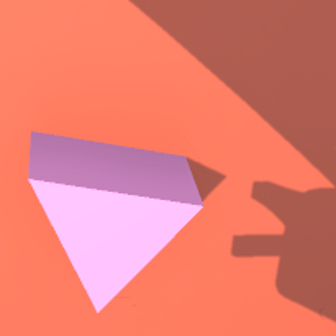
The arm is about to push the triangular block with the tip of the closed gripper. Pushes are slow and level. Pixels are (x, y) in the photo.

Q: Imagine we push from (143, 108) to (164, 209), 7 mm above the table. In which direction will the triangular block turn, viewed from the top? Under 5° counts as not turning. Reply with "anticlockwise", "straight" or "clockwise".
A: clockwise
